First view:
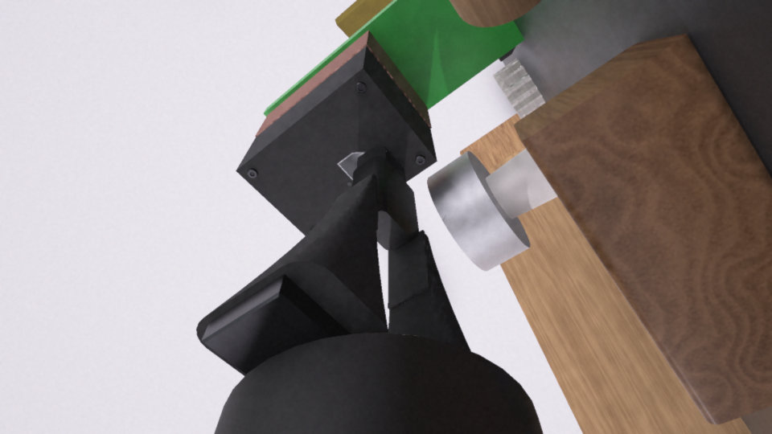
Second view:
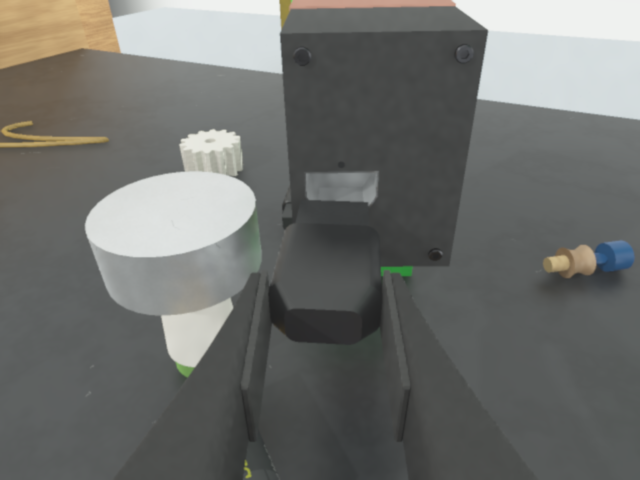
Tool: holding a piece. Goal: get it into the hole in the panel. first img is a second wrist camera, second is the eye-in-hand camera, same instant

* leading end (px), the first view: (383, 165)
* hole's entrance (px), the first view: (365, 172)
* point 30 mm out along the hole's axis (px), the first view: (362, 206)
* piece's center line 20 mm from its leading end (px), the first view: (384, 189)
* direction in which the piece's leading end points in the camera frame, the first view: [-0.02, -0.59, 0.81]
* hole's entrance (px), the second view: (341, 192)
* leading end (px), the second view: (334, 218)
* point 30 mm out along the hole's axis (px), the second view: (343, 250)
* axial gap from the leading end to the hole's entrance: 1 mm
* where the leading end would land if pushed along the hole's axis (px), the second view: (334, 217)
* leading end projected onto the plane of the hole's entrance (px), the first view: (383, 165)
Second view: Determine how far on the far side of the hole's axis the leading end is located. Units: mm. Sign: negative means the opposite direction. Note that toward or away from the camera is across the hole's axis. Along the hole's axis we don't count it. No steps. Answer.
9
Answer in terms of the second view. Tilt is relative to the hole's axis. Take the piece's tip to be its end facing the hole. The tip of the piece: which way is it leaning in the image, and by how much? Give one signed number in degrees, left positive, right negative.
-3°
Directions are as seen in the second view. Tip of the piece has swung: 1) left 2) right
2
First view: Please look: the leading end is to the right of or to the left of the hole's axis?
right
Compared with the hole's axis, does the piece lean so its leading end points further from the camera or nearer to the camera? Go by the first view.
nearer
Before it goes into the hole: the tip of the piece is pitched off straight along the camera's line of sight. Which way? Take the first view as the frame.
Toward the lens
